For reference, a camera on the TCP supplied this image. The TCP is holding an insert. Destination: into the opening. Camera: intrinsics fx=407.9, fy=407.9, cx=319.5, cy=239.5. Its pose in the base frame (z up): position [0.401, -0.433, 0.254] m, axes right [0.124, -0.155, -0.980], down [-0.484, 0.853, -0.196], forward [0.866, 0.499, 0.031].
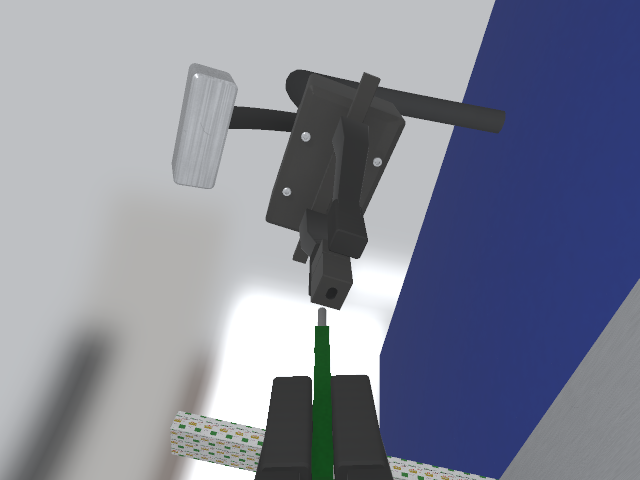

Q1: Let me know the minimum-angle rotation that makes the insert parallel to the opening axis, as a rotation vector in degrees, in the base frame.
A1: [1, -1, -8]

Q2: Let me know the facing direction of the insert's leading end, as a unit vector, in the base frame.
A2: [0.99, 0.14, 0.10]

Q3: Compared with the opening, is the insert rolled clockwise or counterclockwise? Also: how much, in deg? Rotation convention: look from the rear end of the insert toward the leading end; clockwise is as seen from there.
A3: Counterclockwise, 21°

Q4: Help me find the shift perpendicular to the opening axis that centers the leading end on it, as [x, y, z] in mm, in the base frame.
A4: [0.3, -6.3, -2.2]

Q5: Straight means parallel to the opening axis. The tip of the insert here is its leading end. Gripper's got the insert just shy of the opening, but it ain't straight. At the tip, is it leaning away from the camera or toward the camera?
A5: Away

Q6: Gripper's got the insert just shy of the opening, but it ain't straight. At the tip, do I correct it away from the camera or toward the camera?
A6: Toward

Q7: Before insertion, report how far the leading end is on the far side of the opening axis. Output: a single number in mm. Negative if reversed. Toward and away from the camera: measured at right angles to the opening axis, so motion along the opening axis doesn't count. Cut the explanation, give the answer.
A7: 5.8

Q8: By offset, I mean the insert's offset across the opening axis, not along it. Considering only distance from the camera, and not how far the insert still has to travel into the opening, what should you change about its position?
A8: Move it closer to the camera

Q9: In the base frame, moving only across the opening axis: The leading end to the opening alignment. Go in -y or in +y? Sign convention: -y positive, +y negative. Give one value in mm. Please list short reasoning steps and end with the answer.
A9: Move right ≈ 3.3 mm, along [0.12, -0.18, -0.98]
Move away from the camera ≈ -5.8 mm, along [0.02, 0.98, -0.18]
y: 3.3 × -0.18 + -5.8 × 0.98 = -6.3 mm
=> 6.3

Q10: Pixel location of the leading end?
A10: [322, 312]

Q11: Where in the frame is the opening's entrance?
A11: [331, 293]

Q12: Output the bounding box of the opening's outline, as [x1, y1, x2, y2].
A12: [325, 287, 337, 299]

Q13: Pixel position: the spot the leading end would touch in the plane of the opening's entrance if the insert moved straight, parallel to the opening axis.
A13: [322, 307]
